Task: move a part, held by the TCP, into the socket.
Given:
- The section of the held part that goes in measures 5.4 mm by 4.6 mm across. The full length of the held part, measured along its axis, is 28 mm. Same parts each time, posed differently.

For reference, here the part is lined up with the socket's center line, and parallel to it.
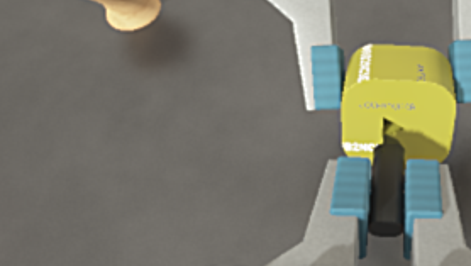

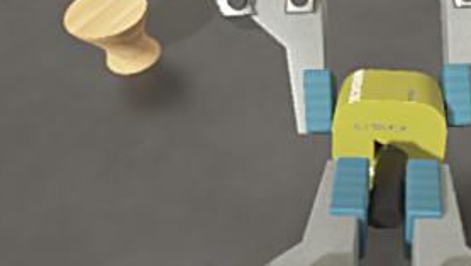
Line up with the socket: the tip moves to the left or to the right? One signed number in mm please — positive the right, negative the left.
-3.0
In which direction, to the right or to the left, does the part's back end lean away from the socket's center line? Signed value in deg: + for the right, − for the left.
-3
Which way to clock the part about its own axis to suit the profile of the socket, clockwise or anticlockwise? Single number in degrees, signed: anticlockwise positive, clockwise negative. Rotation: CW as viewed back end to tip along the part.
-2
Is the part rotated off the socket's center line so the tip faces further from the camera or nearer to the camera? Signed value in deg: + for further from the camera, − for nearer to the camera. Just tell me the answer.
5
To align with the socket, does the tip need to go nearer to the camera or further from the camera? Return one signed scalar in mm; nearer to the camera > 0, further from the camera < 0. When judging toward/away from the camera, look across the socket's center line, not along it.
-1.6
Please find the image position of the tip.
x=393, y=148

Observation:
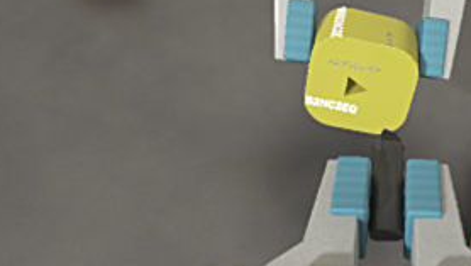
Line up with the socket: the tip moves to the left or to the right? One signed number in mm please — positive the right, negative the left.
-9.6
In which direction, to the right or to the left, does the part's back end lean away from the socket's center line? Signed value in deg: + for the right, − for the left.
2
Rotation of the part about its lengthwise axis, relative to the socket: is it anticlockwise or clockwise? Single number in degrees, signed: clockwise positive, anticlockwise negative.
-11
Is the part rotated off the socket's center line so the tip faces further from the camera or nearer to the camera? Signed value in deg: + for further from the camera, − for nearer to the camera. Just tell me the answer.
-9
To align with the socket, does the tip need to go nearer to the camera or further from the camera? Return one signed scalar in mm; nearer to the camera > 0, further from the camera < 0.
0.4
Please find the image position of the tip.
x=388, y=132

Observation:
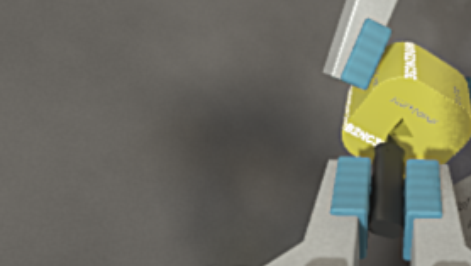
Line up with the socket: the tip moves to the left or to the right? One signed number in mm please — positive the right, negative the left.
2.6
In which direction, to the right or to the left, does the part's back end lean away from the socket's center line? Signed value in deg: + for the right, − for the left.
0
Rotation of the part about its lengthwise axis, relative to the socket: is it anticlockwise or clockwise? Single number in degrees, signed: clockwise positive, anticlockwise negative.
-12
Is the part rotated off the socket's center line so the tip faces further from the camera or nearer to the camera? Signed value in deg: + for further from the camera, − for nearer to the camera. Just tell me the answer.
0
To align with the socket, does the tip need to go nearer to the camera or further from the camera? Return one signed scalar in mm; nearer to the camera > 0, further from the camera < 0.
1.1
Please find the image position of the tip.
x=389, y=138
